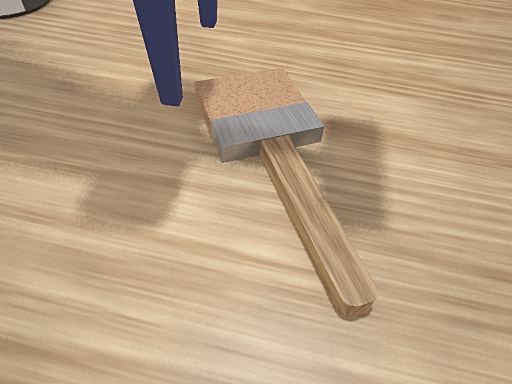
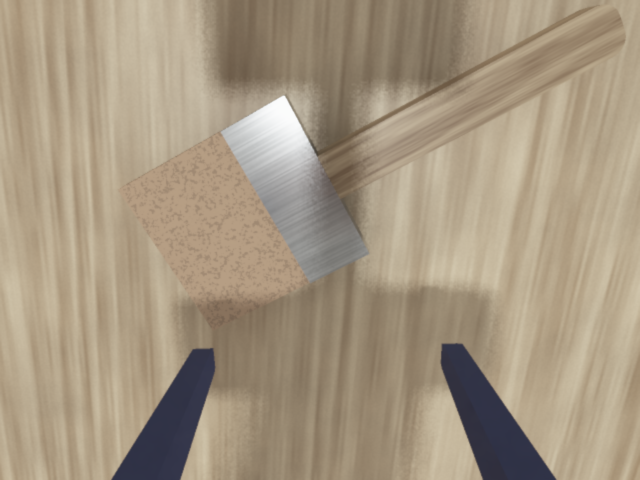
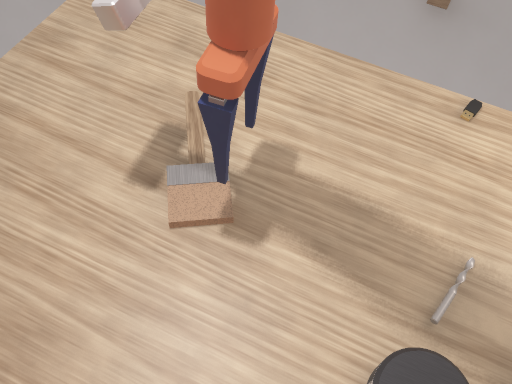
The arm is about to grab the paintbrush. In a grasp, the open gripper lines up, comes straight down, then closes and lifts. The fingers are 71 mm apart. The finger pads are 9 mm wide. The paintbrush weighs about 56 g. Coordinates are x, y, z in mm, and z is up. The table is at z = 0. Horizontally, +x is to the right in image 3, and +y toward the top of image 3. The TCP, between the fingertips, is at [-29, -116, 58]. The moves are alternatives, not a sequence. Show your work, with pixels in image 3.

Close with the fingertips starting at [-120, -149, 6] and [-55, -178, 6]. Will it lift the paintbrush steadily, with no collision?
Open fingertips: [148, 204] and [209, 230]
Their height above the table: 6 mm
Way in: clear.
The fingers overlap it by 6 mm from their tips.
They meet a corner or a slope.
That's too steep for friction to hold.
Answer: No

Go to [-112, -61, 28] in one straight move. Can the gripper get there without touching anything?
Path of the gripper's tip: [236, 152] to [162, 127]
Height above the table: 58 mm to 28 mm
Nothing is in the way.
Answer: Yes
